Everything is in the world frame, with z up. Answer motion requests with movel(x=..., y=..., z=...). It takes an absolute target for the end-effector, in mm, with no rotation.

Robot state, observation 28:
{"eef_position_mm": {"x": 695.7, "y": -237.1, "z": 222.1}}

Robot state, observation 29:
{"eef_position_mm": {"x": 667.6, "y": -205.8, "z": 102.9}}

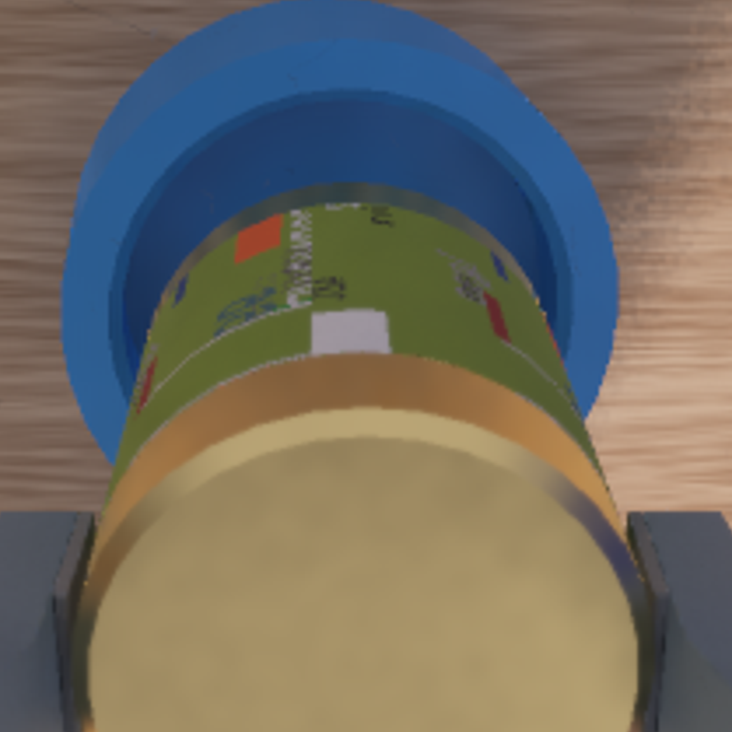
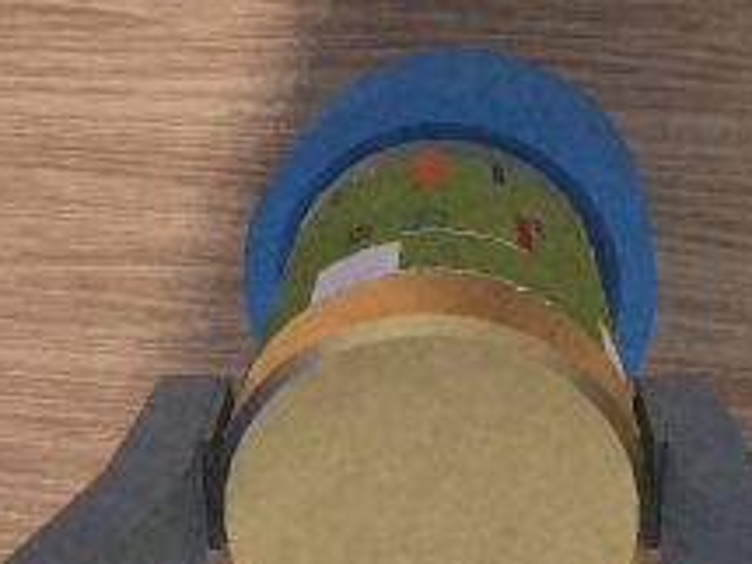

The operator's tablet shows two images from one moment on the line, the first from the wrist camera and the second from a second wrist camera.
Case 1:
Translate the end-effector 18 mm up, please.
movel(x=667.6, y=-205.8, z=120.9)

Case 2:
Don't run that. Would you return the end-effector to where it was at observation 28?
movel(x=695.7, y=-237.1, z=222.1)
